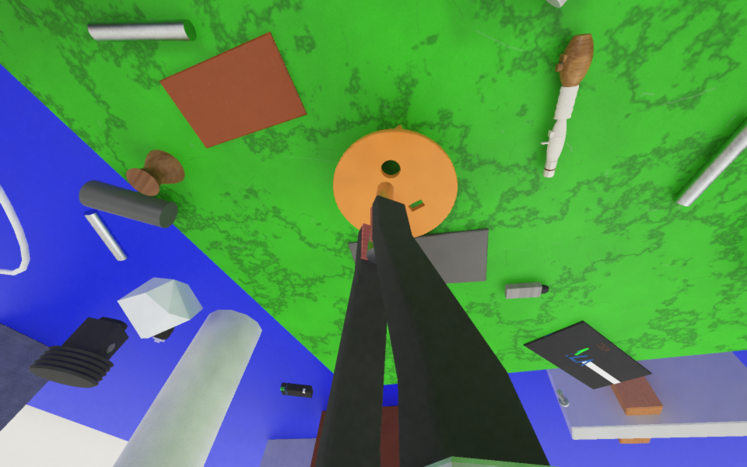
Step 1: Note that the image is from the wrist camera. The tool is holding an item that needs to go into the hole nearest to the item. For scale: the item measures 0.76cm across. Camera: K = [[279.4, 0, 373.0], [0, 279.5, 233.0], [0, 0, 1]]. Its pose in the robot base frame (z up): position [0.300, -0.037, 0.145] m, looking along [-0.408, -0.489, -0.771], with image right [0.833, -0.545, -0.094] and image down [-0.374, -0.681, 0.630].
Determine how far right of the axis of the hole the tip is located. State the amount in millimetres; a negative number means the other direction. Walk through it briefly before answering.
Tip at (385, 189), hole at (390, 169)
Gap along the axis ≈ 10.7 mm
Pushed straight in, it lands at (386, 178)
Its miss has a component of 2.7 px left
Scale that way ≈ 2.08 px/mm
Offset = 2.7 / 2.08 = 1.3 mm
Answer: -1.3
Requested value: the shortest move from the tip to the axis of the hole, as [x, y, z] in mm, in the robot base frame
[3.9, 3.0, 0.0]
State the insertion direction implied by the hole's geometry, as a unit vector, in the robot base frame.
[0.00, 0.00, -1.00]
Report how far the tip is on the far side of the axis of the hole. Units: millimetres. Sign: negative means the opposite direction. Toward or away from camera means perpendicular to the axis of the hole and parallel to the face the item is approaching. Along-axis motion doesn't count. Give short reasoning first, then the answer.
Tip at (385, 189), hole at (390, 169)
Gap along the axis ≈ 10.7 mm
Pushed straight in, it lands at (386, 178)
Its miss has a component of 9.0 px away from the camera
Scale that way ≈ 1.89 px/mm
Offset = 9.0 / 1.89 = 4.8 mm
Answer: 4.8
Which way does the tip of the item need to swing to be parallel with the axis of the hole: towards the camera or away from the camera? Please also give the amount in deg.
0 degrees
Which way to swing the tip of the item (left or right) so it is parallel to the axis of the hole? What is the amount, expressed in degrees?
0 degrees
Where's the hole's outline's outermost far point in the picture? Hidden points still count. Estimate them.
(389, 178)
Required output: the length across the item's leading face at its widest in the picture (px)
17
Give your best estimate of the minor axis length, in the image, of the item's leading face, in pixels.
14
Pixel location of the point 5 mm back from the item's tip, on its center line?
(384, 194)
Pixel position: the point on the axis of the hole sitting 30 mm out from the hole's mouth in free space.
(387, 203)
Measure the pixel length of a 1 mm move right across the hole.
2.1
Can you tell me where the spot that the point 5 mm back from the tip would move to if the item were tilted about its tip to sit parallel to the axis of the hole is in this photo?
(384, 194)
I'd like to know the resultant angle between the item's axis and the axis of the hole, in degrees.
0
